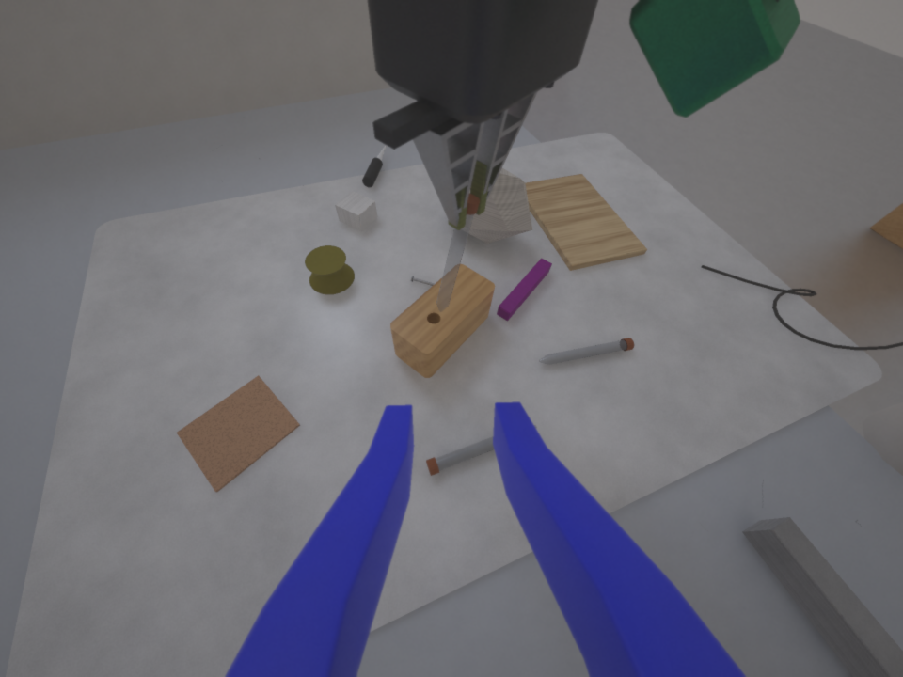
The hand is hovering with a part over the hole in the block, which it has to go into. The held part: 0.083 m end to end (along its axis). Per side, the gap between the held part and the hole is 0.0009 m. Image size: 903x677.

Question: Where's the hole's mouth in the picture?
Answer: (433, 318)

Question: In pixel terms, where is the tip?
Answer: (440, 311)

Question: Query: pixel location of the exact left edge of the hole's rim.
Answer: (426, 318)

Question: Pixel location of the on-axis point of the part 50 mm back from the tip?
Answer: (456, 251)

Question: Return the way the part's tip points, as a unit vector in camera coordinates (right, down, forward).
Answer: [-0.20, 0.63, 0.75]

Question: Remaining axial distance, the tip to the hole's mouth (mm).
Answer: 18.8 mm

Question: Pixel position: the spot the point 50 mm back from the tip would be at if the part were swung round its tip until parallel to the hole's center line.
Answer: (442, 258)

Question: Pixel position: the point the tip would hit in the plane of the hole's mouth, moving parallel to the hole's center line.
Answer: (440, 326)

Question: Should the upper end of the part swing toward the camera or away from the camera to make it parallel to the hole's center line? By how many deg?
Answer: Toward, 8°

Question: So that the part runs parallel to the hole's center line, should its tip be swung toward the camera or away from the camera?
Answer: Away

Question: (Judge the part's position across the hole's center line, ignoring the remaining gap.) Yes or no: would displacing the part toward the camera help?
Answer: No

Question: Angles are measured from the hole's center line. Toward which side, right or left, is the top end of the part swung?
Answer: right

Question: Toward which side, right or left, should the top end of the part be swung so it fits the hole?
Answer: left
